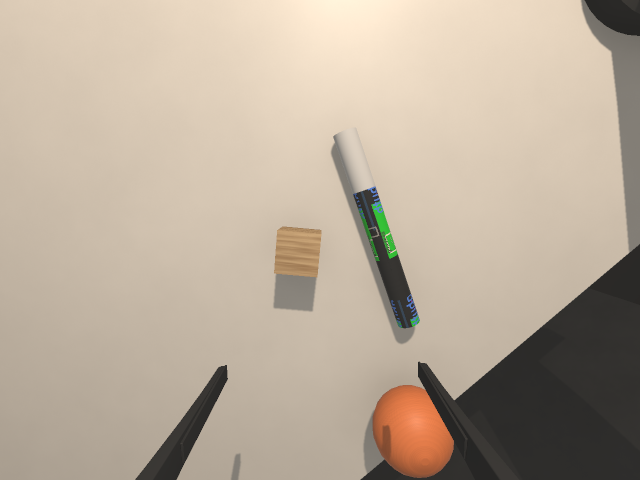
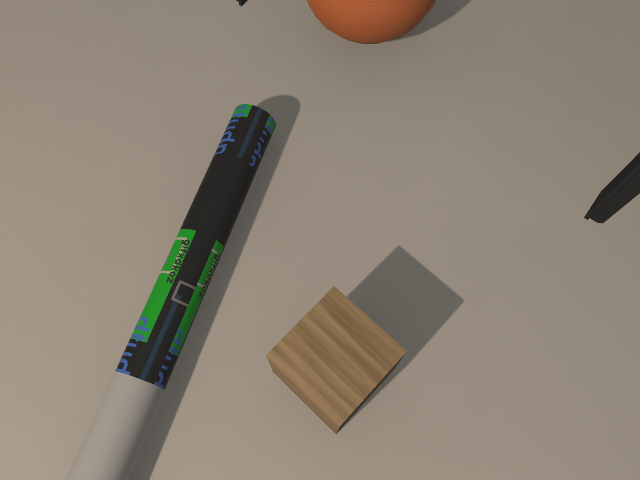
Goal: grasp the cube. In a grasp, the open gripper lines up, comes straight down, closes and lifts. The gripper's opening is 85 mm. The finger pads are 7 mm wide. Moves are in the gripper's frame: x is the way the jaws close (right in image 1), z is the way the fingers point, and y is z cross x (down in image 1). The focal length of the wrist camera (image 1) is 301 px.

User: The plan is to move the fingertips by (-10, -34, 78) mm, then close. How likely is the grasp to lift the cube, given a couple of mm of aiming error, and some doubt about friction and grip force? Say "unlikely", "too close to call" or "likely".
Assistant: likely
